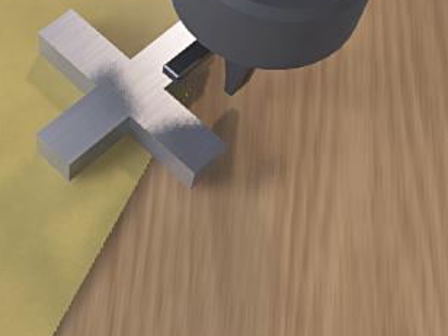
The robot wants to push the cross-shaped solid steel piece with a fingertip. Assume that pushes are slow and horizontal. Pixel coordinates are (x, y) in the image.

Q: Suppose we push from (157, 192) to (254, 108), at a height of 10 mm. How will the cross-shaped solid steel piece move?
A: It slides, and turns counterclockwise by about 45° (seen from above).
